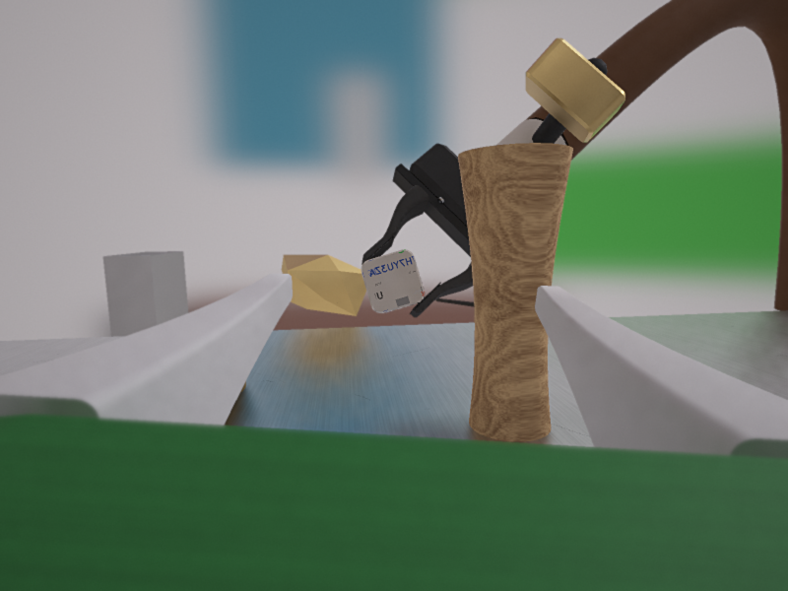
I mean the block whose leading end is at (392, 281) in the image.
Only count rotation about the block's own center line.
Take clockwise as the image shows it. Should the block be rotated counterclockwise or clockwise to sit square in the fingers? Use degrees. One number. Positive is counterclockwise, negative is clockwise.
28

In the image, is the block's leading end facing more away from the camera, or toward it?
toward
